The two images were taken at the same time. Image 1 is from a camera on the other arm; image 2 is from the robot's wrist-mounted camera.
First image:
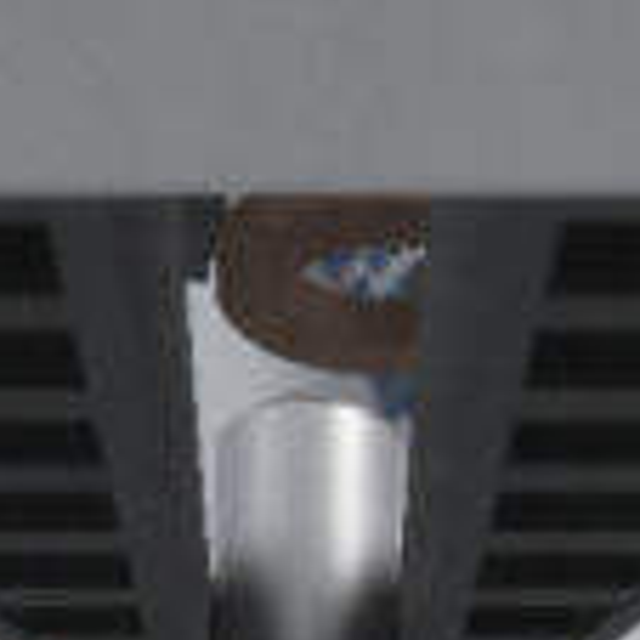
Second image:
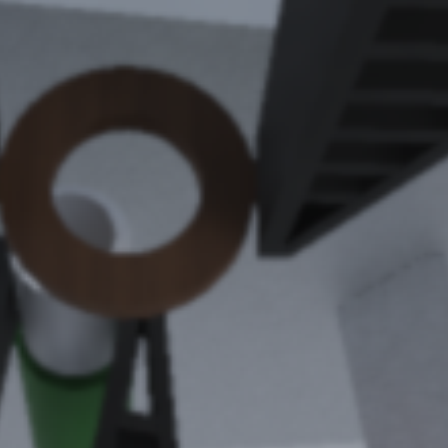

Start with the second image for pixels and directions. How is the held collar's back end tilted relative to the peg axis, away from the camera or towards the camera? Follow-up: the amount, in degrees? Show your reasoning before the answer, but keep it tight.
Leading end at (126,198)
10 mm back along its center line: (126,160)
If it were straight, that would be at (127,157)
The difference has a component of 3.2 px towards the camera
At about 8.97 px/mm, that's 3.2 / 8.97 = 0.4 mm
Its back end leans asin(0.4 / 10) = 2° that way, so its leading end points away from the camera
=> Towards, 2 degrees

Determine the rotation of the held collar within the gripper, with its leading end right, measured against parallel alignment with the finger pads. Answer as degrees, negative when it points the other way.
0
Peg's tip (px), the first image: (306,426)
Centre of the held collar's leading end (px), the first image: (386,298)
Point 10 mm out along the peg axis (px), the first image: (307,311)
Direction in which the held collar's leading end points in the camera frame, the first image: [-0.01, 0.96, -0.28]
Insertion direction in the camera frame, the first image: [-0.01, 0.95, -0.31]
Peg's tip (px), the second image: (69,234)
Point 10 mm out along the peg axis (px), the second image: (67,199)
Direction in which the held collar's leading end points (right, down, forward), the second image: [-0.01, 0.35, 0.94]
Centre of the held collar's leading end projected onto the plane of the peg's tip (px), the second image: (124,239)
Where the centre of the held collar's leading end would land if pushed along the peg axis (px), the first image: (387,430)
